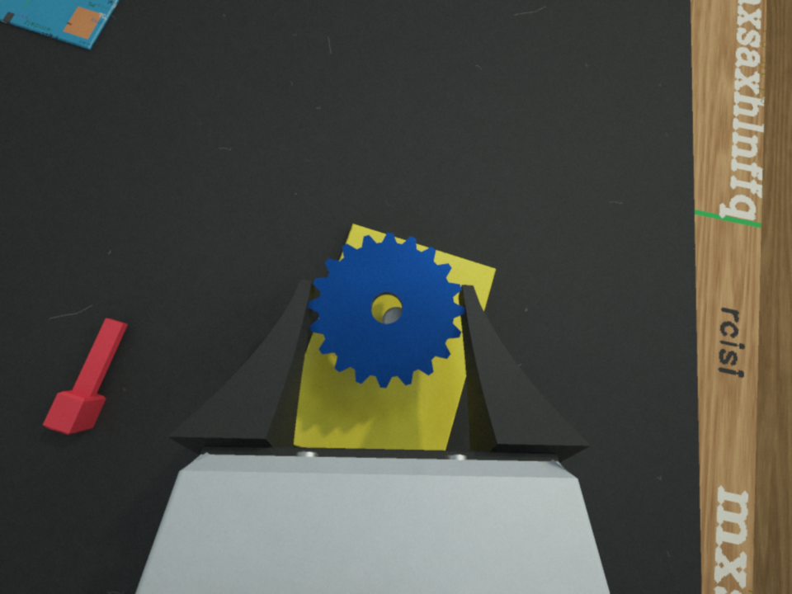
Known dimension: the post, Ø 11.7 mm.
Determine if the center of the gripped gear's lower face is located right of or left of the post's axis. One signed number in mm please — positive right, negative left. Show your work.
Lower end at (386, 309), post at (396, 320)
Gap along the axis ≈ 5.9 mm
Pushed straight on, it lands at (386, 311)
Its miss has a component of 9.4 px left
Scale that way ≈ 2.44 px/mm
Offset = 9.4 / 2.44 = 3.9 mm
So: -3.9
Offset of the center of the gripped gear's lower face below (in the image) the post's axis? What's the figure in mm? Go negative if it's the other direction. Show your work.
Lower end at (386, 309), post at (396, 320)
Gap along the axis ≈ 5.9 mm
Pushed straight on, it lands at (386, 311)
Its miss has a component of 8.6 px up in the image
Scale that way ≈ 2.42 px/mm
Offset = 8.6 / 2.42 = 3.6 mm
So: -3.6
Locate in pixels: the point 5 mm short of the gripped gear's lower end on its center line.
(386, 308)
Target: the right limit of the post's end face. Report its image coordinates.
(408, 320)
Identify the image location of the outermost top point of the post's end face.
(396, 308)
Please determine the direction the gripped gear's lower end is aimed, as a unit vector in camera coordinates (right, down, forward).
[-0.01, 0.15, 0.99]
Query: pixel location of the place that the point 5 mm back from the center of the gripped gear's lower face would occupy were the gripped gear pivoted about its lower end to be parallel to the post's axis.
(386, 308)
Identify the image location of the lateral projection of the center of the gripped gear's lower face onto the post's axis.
(396, 318)
